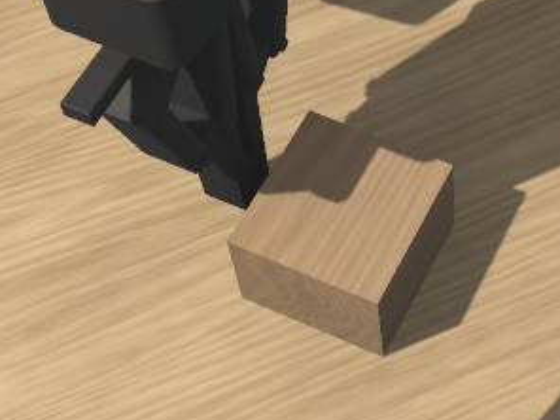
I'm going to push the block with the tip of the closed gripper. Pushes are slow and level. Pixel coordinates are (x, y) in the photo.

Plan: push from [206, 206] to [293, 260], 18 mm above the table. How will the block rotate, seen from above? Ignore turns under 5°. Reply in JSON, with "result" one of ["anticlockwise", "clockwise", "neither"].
{"result": "anticlockwise"}
